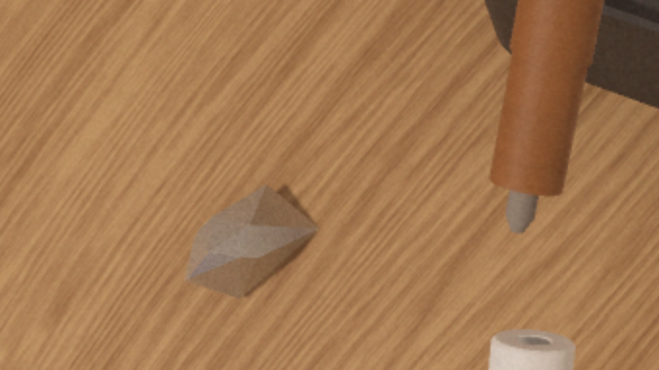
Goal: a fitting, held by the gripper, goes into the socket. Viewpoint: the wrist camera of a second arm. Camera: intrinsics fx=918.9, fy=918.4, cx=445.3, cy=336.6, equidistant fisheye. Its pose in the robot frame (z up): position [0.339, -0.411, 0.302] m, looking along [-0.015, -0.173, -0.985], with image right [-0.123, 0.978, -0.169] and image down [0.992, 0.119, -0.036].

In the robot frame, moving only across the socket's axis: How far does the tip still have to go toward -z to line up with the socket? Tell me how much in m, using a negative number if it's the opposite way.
-0.0049

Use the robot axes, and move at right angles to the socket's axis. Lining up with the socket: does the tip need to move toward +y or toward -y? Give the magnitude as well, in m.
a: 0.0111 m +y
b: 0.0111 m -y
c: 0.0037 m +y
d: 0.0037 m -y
c

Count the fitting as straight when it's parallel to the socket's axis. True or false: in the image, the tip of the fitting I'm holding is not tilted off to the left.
False

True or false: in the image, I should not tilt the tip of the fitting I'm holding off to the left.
True

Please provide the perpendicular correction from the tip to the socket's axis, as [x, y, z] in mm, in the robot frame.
[1.5, 3.7, 4.9]

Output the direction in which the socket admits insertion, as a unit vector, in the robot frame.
[0.96, 0.00, -0.29]

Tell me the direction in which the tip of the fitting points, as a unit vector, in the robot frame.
[0.91, -0.12, -0.39]

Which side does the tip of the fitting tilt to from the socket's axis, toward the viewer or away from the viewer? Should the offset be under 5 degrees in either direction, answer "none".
away

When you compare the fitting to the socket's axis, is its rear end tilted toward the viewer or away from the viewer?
toward

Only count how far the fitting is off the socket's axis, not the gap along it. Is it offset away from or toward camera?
Away

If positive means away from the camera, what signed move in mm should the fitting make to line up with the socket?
-5.4 mm

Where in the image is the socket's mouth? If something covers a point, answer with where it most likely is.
[533, 339]

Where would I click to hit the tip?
[516, 231]

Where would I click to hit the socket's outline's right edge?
[551, 341]

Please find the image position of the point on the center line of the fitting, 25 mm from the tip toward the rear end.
[556, 23]

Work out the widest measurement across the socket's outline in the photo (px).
34 px

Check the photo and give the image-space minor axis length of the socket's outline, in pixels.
9 px

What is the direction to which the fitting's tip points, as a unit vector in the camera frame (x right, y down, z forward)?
[-0.16, 0.91, 0.39]

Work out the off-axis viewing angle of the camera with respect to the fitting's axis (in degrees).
75 degrees

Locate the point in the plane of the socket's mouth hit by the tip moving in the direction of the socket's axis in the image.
[508, 325]
